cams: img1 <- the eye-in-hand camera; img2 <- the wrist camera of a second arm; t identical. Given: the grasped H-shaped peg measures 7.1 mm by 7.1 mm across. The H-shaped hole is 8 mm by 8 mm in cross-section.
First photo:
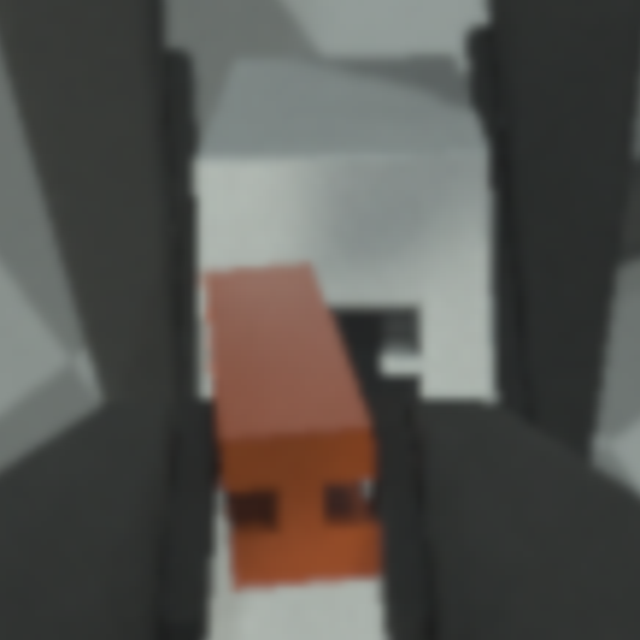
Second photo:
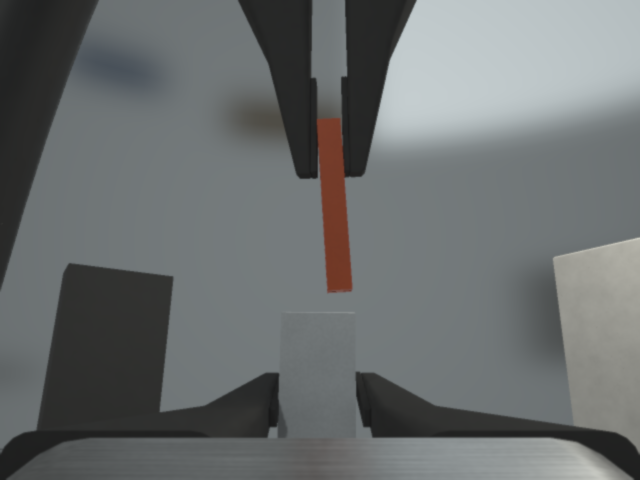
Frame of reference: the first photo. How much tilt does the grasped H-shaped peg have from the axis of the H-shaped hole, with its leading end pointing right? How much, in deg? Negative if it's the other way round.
-4
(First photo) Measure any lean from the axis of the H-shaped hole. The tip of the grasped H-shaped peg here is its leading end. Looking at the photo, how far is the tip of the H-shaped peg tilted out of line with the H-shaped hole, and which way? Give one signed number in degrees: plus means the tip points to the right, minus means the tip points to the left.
-4°
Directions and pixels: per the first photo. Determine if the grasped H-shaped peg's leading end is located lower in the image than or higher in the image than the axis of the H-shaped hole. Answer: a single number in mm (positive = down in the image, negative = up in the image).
-4.3
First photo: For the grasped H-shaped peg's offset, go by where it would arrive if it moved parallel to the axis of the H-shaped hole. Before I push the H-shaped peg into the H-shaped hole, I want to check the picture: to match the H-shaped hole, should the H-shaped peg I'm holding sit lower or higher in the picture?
lower
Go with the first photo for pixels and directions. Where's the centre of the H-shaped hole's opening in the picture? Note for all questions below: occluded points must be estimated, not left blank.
[363, 366]
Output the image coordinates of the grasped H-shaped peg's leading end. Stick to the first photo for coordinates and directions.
[260, 321]
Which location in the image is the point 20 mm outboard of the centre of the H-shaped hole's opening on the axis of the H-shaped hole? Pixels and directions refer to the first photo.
[364, 435]
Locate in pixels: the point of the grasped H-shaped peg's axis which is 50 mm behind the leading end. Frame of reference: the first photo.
[298, 497]
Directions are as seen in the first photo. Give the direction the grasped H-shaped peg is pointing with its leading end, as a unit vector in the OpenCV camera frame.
[-0.05, 0.06, 1.00]
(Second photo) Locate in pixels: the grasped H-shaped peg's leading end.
[339, 291]
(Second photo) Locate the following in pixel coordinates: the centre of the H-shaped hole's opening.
[317, 316]
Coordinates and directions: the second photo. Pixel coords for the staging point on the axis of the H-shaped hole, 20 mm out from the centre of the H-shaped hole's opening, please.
[318, 250]
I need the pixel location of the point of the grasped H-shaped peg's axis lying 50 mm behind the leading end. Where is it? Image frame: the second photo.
[328, 130]
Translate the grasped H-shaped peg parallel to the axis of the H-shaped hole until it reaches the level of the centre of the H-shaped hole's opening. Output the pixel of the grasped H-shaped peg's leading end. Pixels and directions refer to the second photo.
[339, 315]
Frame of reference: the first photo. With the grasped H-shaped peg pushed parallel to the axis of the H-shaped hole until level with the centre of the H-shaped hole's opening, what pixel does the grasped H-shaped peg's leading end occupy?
[264, 301]
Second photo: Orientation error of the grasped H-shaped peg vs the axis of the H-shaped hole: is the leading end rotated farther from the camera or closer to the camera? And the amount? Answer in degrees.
Farther, 1°
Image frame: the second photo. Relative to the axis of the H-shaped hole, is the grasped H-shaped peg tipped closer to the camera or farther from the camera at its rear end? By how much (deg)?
Closer, 1°
